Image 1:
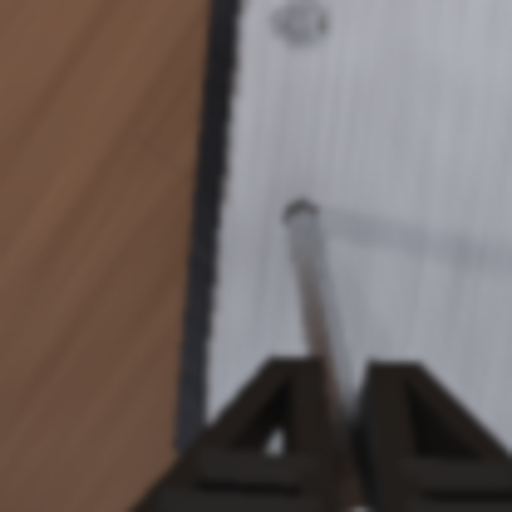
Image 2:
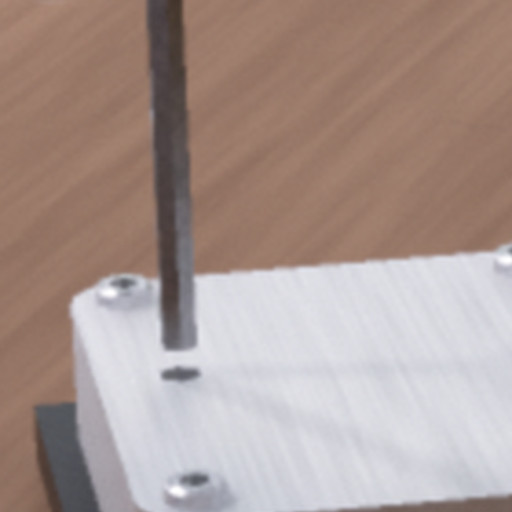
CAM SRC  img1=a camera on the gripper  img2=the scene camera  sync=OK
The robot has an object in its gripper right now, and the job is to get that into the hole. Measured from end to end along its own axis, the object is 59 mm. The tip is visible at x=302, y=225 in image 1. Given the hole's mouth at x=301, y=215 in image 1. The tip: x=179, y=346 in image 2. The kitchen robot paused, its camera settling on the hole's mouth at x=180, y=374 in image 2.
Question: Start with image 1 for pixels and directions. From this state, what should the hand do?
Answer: It's lined up and straight, so slide it straight in.
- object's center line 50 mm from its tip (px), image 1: x=348, y=467
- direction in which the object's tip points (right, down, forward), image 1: [-0.04, -0.18, 0.98]
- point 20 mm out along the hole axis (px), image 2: x=171, y=178
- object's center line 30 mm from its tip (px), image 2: x=166, y=49
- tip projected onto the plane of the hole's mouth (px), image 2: x=180, y=374
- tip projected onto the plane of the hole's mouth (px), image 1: x=301, y=215
